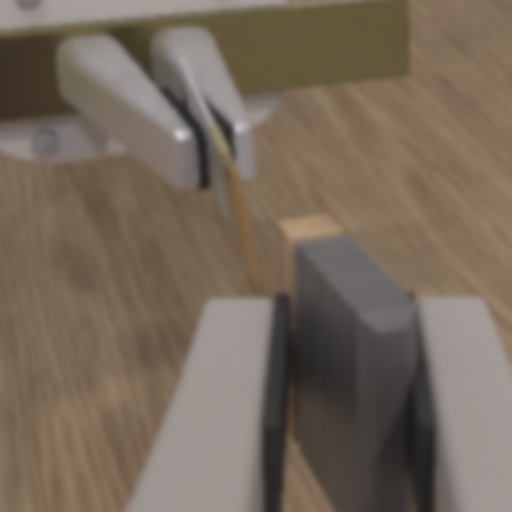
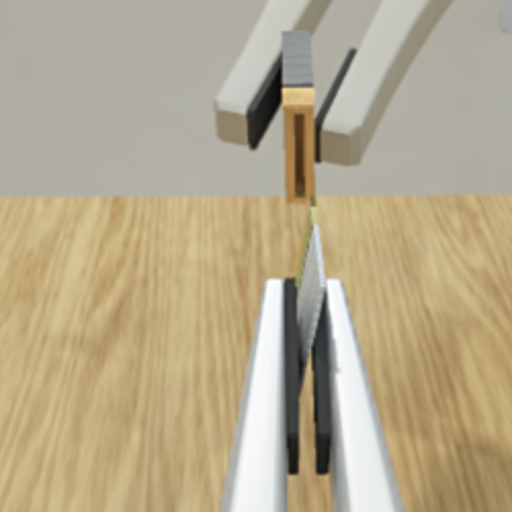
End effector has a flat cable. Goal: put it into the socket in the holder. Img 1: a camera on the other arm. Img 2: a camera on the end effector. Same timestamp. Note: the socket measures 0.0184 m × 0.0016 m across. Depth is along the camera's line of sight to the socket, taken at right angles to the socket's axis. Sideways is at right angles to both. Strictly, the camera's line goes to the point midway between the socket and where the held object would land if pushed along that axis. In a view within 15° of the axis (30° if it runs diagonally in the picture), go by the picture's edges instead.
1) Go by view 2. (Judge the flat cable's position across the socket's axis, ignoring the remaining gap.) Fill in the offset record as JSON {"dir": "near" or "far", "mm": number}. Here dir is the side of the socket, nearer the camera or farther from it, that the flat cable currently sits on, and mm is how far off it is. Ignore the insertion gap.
{"dir": "near", "mm": 1}
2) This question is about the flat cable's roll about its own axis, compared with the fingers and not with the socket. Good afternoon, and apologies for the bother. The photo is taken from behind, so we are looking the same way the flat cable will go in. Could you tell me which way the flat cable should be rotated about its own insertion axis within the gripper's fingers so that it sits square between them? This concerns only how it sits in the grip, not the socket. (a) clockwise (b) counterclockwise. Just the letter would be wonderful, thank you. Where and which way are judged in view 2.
b
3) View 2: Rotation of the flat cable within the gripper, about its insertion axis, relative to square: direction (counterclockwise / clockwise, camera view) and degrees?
clockwise, 10°
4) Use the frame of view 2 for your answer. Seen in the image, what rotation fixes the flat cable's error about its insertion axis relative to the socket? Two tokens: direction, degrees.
anticlockwise 12
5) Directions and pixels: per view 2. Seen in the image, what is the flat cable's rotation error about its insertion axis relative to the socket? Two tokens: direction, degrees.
clockwise 12
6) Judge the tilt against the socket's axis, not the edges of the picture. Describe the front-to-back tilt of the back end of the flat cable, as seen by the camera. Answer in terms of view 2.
Leaning toward the camera
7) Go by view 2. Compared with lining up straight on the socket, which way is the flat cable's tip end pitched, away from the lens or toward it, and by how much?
Away from the lens, 18°
